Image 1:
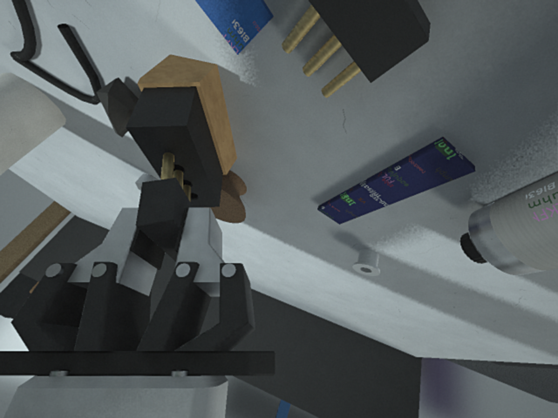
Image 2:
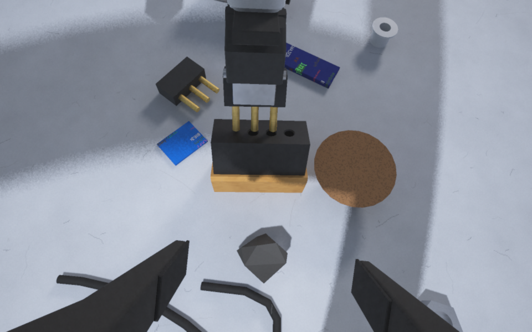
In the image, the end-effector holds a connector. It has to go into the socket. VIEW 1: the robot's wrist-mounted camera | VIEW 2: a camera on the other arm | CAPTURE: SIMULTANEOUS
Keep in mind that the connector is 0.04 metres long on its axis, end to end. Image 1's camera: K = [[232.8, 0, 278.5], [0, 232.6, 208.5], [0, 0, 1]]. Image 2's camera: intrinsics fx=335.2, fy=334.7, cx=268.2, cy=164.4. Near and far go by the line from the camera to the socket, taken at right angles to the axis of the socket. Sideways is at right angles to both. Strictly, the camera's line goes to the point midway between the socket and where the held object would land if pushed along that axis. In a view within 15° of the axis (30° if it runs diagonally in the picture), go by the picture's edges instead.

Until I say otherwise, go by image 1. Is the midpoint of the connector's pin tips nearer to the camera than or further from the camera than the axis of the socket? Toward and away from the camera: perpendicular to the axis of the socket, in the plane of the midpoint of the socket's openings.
nearer

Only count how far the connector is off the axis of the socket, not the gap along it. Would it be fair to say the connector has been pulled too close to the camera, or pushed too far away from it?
pulled

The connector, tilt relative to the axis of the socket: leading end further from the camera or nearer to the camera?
further

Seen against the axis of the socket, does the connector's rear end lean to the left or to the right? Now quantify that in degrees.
right, 7°

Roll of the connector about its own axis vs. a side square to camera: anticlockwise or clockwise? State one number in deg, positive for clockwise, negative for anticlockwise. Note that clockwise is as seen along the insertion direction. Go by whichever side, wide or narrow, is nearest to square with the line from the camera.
-22

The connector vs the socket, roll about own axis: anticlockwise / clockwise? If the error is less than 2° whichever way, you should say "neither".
neither

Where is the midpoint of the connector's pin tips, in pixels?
(178, 173)

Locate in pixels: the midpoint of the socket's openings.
(185, 184)

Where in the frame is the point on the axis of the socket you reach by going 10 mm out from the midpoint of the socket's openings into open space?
(182, 198)

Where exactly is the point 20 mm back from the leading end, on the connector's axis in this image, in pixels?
(176, 205)

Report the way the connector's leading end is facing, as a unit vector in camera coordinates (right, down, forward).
[-0.19, -0.83, 0.52]

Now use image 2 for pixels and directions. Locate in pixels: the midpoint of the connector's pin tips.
(254, 129)

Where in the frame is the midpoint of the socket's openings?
(271, 132)

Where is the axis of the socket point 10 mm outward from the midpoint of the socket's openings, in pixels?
(272, 120)

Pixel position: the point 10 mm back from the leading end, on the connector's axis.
(254, 116)

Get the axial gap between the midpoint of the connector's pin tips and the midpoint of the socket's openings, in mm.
2 mm

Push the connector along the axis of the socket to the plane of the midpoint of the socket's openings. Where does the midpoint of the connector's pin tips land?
(254, 131)

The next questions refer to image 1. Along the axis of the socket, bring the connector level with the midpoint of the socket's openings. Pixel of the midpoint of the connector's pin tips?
(178, 170)
